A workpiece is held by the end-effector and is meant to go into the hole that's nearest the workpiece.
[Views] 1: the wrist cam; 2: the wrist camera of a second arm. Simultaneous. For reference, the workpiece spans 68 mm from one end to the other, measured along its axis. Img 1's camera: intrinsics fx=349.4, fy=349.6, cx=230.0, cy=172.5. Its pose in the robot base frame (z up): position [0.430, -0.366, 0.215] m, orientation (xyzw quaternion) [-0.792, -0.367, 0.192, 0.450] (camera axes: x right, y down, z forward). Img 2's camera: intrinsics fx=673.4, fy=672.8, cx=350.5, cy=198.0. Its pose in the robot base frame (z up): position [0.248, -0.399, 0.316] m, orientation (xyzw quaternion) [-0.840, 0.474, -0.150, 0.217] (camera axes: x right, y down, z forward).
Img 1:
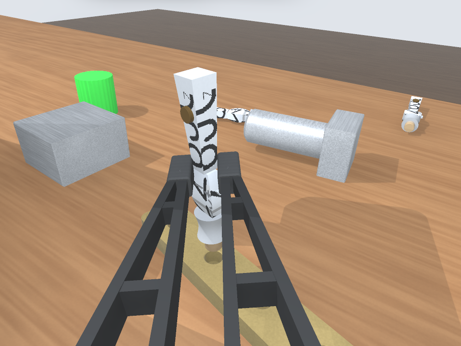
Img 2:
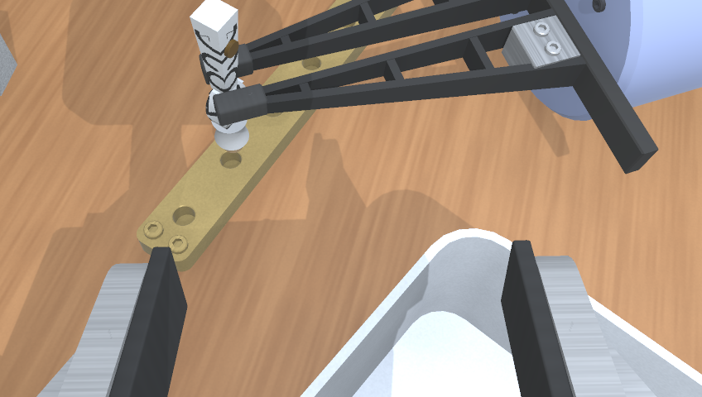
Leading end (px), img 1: [213, 245]
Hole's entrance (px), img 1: [213, 256]
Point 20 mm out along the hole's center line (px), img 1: [213, 218]
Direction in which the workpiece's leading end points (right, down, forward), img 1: [0.06, 0.85, 0.53]
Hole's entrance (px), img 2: [230, 159]
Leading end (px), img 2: [233, 145]
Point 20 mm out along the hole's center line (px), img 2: [224, 126]
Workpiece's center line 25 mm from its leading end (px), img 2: [227, 105]
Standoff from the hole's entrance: 0.79 cm
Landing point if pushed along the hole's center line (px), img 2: [235, 157]
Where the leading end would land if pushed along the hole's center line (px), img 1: [213, 260]
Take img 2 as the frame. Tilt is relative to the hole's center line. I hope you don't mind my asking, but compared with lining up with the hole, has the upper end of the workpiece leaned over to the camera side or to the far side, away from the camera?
Camera side
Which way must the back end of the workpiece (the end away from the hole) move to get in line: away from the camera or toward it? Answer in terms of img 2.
Away from the camera
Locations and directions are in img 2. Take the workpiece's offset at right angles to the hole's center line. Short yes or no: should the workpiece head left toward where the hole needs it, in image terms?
Yes
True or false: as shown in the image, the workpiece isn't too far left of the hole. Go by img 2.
True
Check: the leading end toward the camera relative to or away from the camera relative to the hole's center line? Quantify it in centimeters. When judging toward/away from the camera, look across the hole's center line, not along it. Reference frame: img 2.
0.04 cm away
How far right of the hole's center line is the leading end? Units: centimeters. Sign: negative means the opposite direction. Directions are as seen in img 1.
0.01
